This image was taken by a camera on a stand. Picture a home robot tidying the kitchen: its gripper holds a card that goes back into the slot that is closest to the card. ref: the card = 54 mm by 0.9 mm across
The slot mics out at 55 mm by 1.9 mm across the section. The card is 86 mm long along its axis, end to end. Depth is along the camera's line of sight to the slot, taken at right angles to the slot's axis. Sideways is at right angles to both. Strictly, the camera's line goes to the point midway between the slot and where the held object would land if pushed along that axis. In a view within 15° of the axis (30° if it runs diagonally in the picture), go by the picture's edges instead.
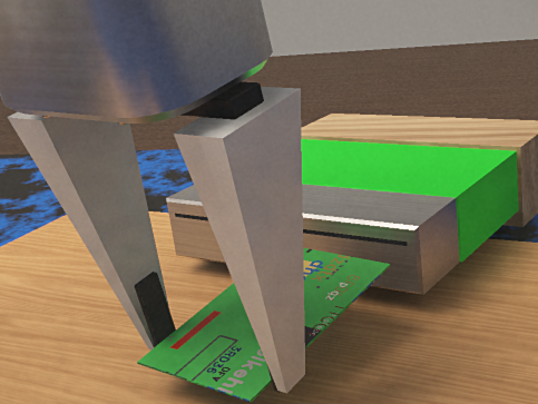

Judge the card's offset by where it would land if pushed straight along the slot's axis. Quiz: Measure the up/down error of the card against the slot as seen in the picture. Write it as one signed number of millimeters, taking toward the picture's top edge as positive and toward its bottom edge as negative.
-3 mm
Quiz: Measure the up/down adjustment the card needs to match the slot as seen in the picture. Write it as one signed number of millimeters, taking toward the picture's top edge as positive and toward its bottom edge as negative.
+3 mm
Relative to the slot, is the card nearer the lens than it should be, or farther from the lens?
Farther
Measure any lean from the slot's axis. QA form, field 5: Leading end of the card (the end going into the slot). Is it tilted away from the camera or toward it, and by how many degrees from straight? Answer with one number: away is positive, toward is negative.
-9°
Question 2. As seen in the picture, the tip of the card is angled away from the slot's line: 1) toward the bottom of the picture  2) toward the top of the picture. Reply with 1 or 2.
2
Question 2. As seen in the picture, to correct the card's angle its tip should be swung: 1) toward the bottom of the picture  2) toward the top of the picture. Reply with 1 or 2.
1
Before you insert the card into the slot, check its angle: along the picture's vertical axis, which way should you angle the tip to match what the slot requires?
Down
